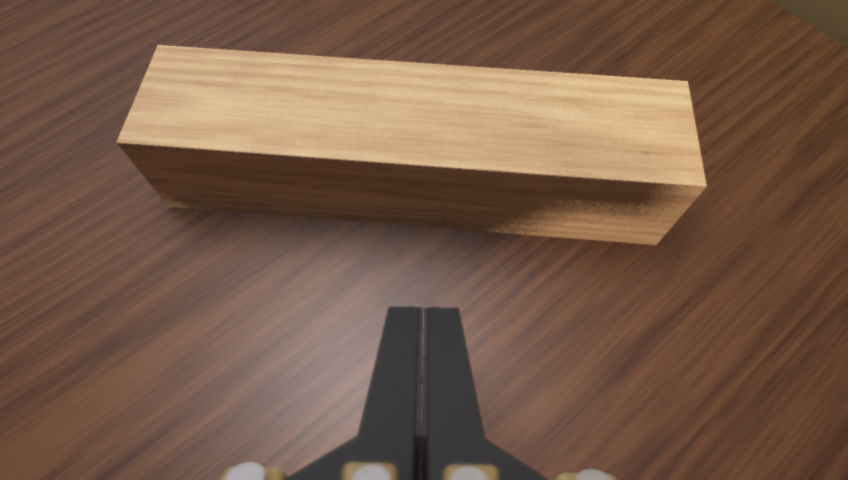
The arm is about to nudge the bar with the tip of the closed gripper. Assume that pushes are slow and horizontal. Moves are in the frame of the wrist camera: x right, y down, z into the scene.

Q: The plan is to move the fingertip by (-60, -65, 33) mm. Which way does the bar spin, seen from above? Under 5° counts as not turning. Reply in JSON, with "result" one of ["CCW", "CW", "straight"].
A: {"result": "CW"}

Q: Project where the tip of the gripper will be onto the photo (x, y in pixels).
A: (196, 85)

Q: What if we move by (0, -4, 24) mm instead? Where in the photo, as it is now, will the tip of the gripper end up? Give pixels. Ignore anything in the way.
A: (423, 318)

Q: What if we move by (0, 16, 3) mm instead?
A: (422, 427)
